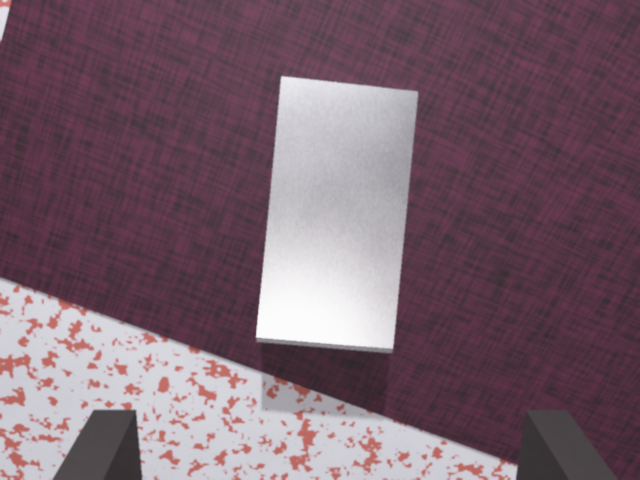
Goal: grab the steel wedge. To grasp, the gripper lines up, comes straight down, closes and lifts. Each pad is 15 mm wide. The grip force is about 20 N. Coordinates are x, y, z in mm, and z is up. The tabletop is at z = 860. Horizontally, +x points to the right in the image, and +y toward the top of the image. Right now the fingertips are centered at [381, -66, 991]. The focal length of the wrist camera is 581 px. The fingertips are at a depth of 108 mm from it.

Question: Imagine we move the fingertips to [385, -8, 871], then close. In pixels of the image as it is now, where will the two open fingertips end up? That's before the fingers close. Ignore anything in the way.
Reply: [228, 80] and [428, 84]

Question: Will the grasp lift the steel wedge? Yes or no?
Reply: No
